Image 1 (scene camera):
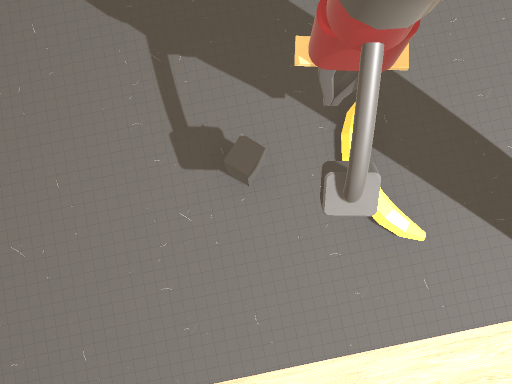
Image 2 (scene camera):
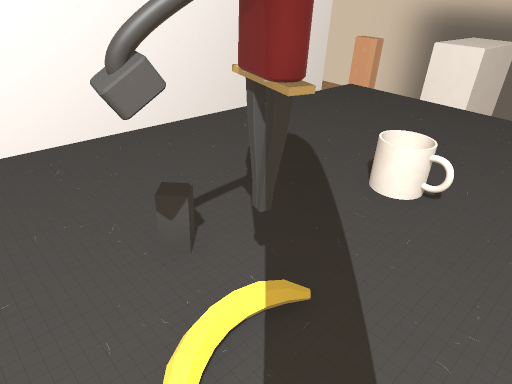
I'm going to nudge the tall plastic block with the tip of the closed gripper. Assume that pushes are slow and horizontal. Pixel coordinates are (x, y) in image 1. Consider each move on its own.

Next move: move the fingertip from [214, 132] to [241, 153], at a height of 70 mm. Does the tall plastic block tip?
Yes.

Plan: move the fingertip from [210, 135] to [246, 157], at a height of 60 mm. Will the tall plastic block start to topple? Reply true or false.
true

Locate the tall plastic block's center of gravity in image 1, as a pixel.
[245, 161]
